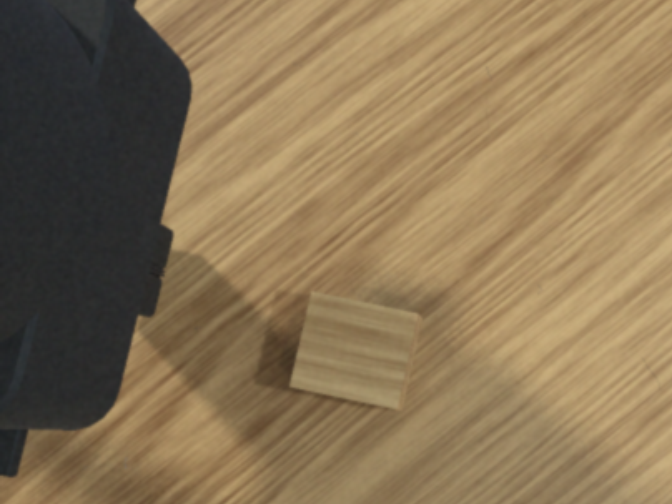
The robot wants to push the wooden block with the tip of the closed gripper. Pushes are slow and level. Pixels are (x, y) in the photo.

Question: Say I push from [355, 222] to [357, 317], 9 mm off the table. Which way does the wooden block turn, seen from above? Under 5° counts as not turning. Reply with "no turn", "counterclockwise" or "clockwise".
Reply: no turn
